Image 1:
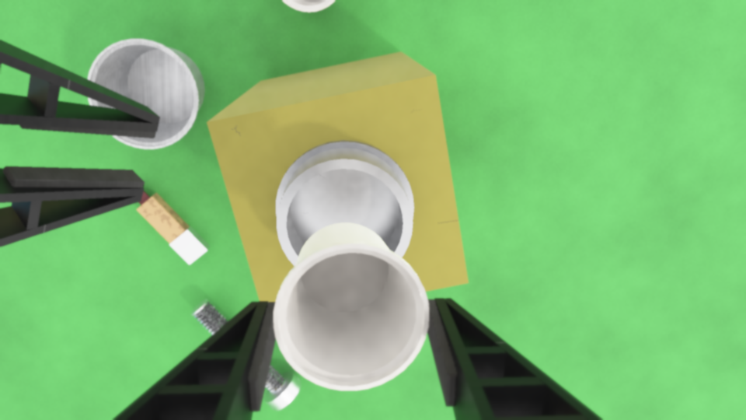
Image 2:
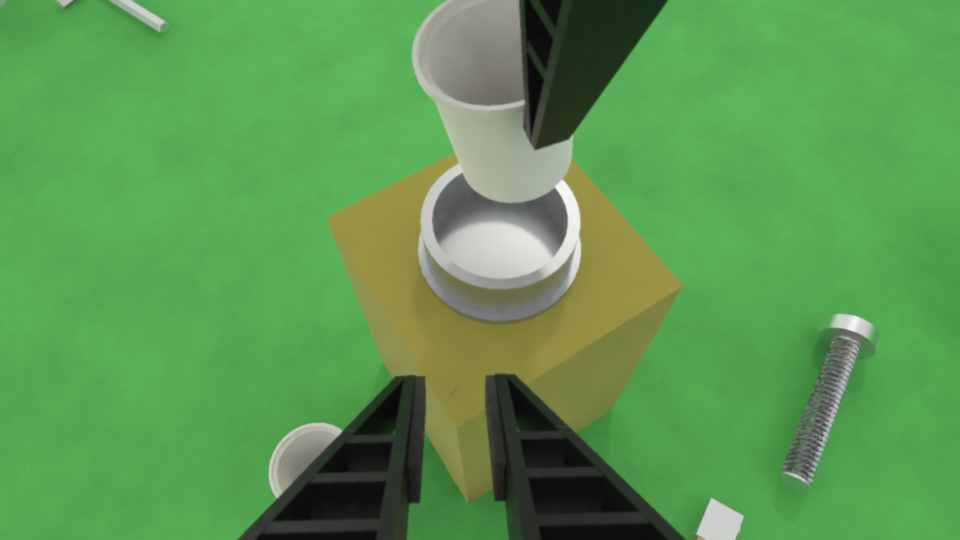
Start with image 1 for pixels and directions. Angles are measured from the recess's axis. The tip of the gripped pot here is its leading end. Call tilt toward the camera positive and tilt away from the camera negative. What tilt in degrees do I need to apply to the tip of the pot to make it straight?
+7°
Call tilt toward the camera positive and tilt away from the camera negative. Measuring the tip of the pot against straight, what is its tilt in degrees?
-7°
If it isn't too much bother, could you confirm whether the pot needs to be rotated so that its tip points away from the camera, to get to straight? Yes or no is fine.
No
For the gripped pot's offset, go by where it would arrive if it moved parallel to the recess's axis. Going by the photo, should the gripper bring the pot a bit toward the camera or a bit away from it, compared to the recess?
A bit toward the camera, 3 mm.
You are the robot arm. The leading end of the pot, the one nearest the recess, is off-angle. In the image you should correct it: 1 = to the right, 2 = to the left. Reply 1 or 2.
1
